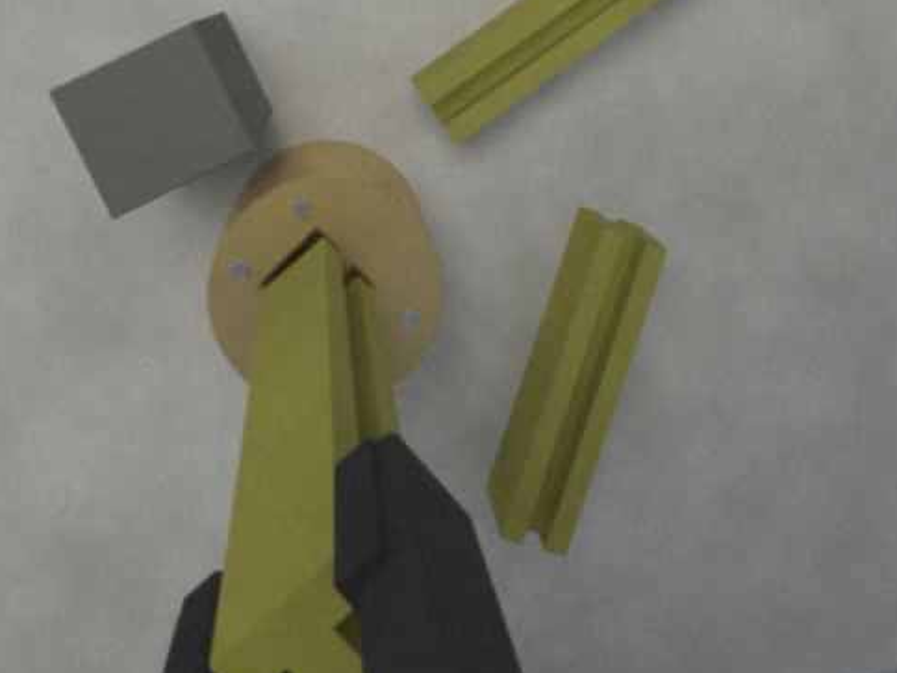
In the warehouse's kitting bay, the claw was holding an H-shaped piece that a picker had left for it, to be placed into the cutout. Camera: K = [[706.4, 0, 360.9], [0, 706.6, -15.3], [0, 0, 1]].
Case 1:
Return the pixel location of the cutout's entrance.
[316, 286]
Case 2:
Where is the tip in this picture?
[319, 292]
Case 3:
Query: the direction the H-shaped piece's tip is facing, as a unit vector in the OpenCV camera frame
[-0.07, -0.04, 1.00]
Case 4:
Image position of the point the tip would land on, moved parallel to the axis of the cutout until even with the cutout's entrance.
[319, 287]
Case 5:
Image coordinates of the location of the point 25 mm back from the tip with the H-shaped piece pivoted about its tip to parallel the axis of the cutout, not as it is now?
[317, 344]
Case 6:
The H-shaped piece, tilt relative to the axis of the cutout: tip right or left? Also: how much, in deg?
2° left
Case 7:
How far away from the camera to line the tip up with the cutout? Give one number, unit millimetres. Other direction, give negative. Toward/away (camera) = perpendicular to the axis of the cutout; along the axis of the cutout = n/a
0
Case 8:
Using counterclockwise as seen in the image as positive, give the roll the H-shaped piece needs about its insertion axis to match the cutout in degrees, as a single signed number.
3
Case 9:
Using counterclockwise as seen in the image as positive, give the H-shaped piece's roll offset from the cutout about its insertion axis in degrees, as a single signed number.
-3
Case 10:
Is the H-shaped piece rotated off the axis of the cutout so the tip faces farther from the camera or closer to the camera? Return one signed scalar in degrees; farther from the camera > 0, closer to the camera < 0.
-2
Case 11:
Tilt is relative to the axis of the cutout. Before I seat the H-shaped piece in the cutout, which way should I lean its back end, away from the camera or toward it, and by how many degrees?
Toward the camera, by 2 degrees.
